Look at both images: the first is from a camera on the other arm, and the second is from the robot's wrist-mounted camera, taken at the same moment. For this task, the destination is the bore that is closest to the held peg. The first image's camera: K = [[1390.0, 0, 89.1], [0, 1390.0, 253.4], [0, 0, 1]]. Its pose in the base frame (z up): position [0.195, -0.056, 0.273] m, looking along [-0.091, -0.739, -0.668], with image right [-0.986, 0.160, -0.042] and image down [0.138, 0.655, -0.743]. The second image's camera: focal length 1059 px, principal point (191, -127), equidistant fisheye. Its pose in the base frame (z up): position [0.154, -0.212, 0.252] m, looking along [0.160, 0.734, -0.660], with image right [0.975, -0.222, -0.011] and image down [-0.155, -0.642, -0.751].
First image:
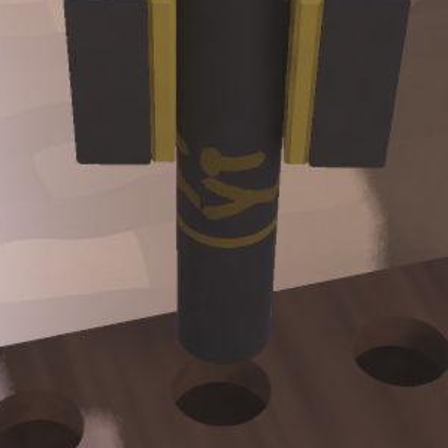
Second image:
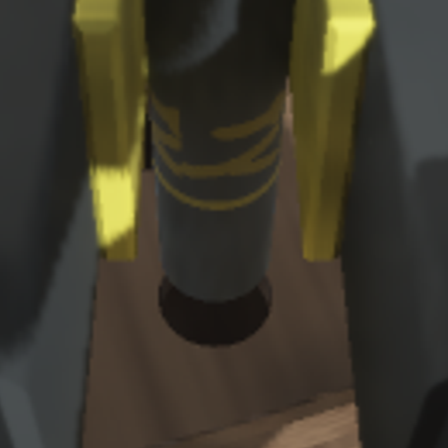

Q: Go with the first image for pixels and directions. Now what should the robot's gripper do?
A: It's lined up and straight, so push it straight in.
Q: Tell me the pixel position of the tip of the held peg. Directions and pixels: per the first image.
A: (223, 330)
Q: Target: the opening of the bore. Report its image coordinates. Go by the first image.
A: (220, 388)
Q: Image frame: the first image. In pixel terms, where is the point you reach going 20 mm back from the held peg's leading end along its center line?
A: (227, 194)
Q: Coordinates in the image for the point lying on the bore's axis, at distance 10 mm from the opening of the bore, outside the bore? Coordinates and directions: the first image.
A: (222, 328)
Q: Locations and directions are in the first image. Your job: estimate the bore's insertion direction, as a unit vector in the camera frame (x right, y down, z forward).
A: [0.04, 0.74, 0.67]
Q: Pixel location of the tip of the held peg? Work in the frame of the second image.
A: (215, 253)
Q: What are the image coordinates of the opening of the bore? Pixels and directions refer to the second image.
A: (215, 295)
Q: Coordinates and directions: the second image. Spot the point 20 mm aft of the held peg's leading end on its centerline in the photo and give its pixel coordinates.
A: (217, 137)
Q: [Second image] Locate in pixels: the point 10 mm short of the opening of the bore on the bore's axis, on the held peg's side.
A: (216, 251)
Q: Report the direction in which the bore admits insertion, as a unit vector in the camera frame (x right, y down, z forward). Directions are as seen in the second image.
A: [0.01, 0.75, 0.66]
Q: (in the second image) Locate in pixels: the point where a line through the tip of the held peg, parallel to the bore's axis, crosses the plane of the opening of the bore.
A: (214, 295)
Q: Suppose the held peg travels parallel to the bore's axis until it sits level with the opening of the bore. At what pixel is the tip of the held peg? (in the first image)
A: (221, 388)
